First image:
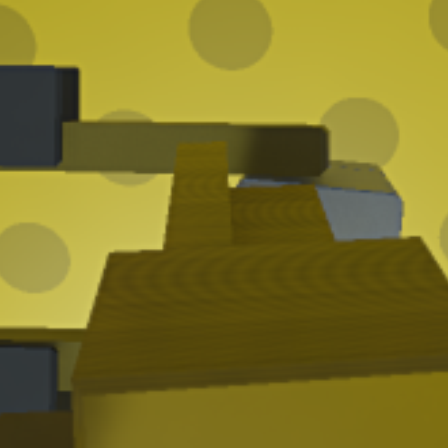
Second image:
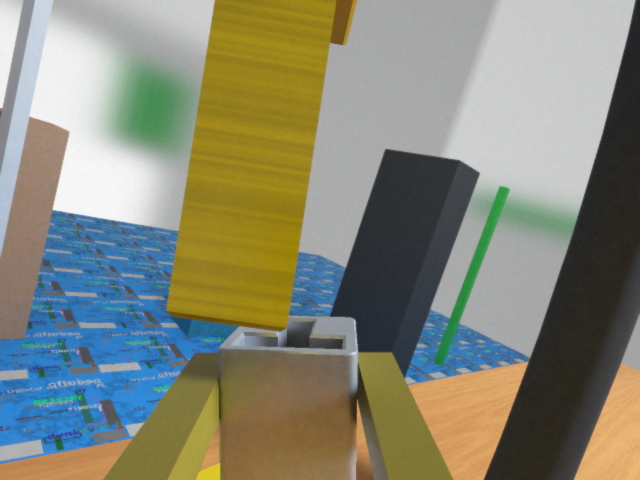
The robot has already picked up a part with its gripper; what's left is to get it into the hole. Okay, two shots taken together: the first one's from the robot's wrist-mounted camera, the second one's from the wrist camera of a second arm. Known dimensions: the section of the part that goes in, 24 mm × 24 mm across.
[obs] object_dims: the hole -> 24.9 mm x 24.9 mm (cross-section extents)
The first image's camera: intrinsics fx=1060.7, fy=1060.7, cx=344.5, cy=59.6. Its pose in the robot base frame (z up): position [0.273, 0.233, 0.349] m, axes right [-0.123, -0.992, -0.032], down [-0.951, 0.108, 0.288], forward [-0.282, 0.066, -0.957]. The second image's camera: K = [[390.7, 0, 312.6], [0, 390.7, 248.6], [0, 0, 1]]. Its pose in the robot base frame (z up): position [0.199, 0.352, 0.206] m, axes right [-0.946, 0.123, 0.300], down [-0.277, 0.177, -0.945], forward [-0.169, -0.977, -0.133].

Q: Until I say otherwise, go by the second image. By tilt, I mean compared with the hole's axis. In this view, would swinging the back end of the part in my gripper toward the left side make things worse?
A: No
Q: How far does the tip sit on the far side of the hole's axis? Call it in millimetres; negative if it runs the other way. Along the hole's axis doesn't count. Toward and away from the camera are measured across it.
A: -10
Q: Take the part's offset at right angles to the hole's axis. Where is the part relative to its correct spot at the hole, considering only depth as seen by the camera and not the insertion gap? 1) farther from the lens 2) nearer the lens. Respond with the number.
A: 2
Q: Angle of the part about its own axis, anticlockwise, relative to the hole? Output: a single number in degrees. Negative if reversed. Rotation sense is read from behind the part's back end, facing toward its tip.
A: 7
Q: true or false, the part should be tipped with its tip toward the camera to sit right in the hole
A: false
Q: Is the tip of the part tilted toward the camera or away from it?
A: toward
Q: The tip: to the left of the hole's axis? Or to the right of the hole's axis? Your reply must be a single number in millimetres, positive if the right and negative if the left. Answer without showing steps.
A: -14
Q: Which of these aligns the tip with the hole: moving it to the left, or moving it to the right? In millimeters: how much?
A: 14 mm right
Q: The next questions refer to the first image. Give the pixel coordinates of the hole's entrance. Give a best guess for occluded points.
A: x=312, y=270
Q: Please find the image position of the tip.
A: x=247, y=204
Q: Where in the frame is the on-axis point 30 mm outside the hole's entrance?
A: x=312, y=307
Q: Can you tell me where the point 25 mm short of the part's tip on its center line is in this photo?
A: x=253, y=247
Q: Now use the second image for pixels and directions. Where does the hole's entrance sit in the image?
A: x=295, y=330
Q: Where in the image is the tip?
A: x=235, y=315
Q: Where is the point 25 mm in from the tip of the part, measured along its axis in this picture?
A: x=251, y=207
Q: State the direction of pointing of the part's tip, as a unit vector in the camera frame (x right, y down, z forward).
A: [-0.15, 0.99, -0.02]
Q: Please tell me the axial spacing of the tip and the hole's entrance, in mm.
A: 7
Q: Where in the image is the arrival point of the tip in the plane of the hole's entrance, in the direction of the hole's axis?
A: x=235, y=345
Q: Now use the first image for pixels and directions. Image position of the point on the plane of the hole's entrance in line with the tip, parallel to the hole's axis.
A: x=249, y=199
